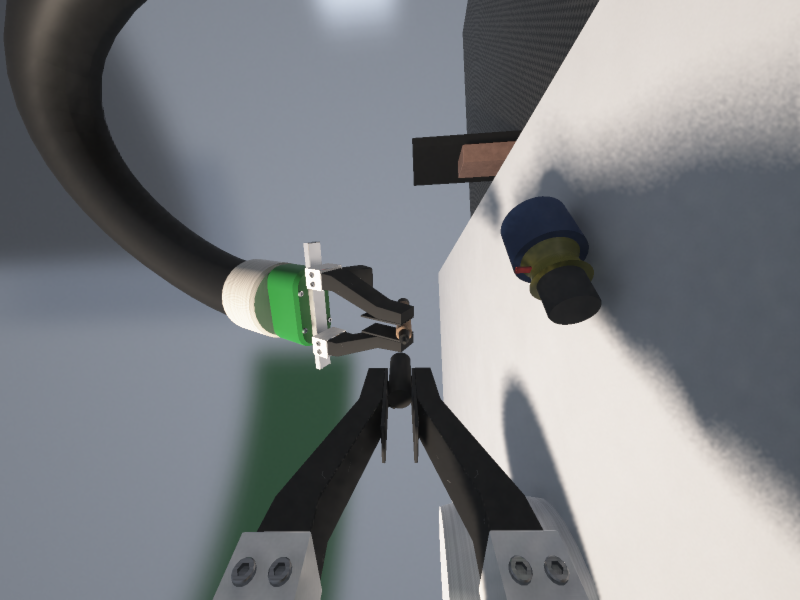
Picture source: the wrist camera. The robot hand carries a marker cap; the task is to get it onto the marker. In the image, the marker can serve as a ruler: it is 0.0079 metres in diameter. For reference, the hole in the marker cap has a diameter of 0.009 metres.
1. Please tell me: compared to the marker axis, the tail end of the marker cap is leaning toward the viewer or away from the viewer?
away

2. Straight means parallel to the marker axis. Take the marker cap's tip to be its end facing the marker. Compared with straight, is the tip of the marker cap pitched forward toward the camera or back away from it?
The tip is pitched forward toward the camera.

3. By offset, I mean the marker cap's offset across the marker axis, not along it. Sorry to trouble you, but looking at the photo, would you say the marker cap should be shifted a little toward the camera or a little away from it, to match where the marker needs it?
away

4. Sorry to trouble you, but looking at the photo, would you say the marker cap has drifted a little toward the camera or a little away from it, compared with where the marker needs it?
toward

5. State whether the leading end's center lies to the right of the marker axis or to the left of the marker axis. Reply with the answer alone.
left

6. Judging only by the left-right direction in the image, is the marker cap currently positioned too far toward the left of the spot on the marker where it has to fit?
Yes
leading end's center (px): (400, 360)
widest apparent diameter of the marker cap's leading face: 20 px
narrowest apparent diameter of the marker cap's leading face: 16 px
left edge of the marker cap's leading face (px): (390, 360)
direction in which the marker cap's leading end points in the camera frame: [0.02, -0.42, 0.91]
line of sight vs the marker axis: 26.2°
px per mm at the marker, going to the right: 1.5
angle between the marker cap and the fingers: 2.8°
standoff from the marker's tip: 30 mm
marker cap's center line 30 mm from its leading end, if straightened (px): (400, 392)
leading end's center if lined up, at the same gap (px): (405, 366)
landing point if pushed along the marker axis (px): (400, 337)
